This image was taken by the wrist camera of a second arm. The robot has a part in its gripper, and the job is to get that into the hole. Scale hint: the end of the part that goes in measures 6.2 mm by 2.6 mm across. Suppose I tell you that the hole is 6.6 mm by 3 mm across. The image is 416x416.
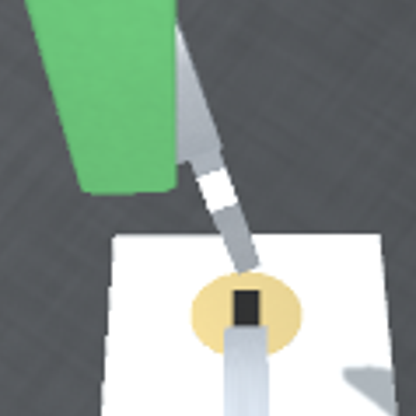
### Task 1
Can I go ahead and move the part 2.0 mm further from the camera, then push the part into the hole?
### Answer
No. Swing the part's back end 10° to the right and 14° further from the camera, pivoting on its tip. Twist it 15° clockwise, as seen from its back end. Then make that move, and push it straight in.
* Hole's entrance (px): (246, 314)
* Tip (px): (247, 262)
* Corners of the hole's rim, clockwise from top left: (232, 290), (260, 290), (260, 338), (232, 338)
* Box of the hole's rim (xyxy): [232, 290, 260, 338]
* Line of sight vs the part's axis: 30°
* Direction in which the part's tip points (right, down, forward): [0.14, 0.36, 0.92]
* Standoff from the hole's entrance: 10.6 mm
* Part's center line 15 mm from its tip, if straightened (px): (245, 152)
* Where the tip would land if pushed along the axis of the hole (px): (247, 328)
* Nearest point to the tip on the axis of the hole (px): (245, 247)
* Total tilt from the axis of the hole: 17°
